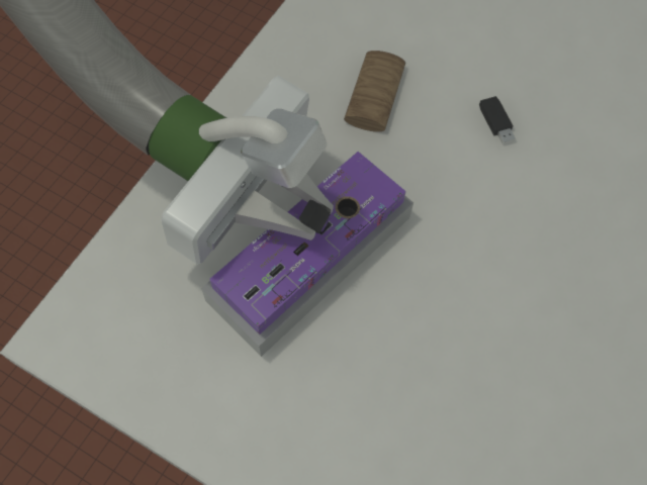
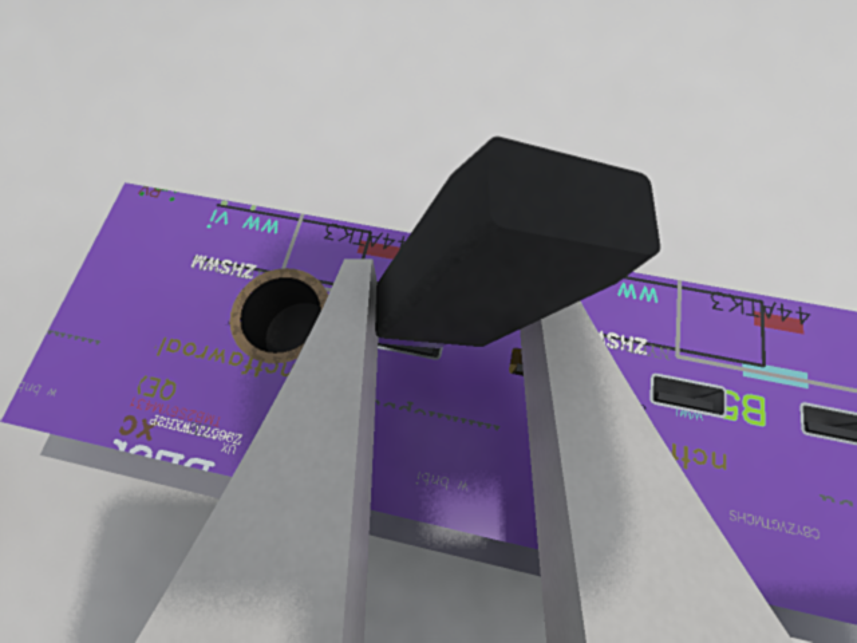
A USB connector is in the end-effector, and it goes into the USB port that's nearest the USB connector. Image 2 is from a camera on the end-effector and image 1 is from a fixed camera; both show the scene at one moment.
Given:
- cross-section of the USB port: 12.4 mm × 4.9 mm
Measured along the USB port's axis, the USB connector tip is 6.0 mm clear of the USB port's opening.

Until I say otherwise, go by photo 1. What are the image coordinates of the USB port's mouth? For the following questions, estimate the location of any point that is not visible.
(324, 227)

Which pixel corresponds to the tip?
(323, 224)

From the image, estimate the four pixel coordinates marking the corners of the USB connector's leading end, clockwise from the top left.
(325, 216), (330, 218), (322, 232), (317, 229)

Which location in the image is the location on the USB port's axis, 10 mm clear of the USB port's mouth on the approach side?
(324, 221)

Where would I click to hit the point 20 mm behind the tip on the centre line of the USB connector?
(317, 219)

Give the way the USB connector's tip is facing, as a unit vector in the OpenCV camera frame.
[0.22, 0.17, 0.96]

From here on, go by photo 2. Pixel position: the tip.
(408, 333)

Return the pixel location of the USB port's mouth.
(408, 339)

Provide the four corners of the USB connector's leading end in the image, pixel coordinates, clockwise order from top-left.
(376, 317), (440, 324), (440, 348), (375, 343)

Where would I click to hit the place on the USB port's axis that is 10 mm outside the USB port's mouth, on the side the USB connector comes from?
(405, 321)

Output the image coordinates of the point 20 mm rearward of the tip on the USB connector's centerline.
(451, 299)

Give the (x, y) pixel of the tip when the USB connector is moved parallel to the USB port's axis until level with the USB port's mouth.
(411, 343)

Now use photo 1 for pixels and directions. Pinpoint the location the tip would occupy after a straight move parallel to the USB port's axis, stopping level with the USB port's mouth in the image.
(323, 227)

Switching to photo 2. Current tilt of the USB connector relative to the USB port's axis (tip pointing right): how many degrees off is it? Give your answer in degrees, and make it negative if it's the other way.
-19

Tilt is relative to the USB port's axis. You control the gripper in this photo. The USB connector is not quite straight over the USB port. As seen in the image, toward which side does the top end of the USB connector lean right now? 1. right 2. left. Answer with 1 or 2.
1

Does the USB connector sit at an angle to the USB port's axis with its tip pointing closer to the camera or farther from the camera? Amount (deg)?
8° farther

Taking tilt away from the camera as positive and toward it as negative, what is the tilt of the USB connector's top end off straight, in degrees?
-8°

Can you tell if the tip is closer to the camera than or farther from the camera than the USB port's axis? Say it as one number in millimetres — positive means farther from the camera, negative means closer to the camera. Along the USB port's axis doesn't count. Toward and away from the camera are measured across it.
-0.8

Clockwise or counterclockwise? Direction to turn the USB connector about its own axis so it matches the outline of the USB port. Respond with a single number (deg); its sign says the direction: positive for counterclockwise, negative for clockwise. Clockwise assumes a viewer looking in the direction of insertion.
-12

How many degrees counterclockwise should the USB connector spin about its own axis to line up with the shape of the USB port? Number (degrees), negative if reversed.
-12

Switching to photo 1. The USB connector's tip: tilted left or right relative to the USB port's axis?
Right

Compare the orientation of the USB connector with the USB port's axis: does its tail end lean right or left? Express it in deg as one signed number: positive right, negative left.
-13
